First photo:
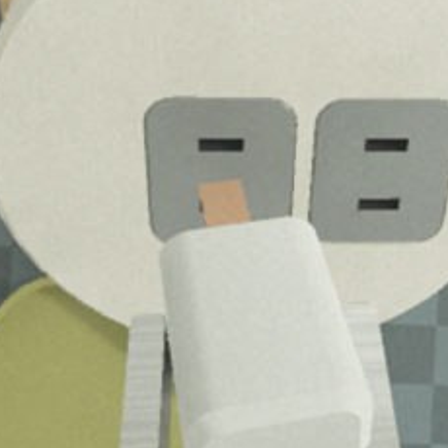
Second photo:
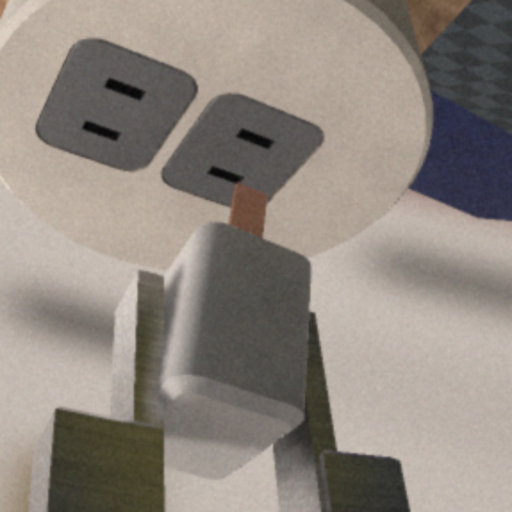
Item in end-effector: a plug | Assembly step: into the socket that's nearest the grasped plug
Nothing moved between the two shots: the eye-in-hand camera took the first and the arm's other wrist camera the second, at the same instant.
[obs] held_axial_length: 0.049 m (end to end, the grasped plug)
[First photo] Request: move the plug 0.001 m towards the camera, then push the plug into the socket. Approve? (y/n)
No. That move goes the wrong way. Tilt the plug's back end 8° left and 3° towards the camera, pivoting on its tip. Turn it 3° clockwise, as seen from its back end. Move the plug 0.001 m away from the camera. Then push it straight in.
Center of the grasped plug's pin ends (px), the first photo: [221, 215]
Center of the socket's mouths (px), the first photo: [221, 176]
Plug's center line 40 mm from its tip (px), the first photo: [268, 425]
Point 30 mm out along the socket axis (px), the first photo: [222, 298]
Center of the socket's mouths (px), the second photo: [240, 157]
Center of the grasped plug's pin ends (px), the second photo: [236, 209]
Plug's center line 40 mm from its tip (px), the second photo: [210, 389]
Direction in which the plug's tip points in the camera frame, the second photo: [0.08, -0.69, 0.72]
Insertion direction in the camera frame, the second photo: [-0.02, -0.77, 0.64]
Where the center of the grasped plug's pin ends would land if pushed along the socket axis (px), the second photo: [237, 161]
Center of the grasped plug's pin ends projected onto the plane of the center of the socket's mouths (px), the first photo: [220, 169]
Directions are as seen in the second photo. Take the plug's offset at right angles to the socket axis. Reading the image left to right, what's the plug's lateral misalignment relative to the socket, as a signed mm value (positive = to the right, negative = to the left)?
-1 mm
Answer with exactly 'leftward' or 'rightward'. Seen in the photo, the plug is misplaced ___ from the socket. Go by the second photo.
leftward
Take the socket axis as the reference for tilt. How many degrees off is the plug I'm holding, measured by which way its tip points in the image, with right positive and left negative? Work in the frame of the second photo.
6°
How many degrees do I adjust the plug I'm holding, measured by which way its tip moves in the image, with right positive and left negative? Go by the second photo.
-6°
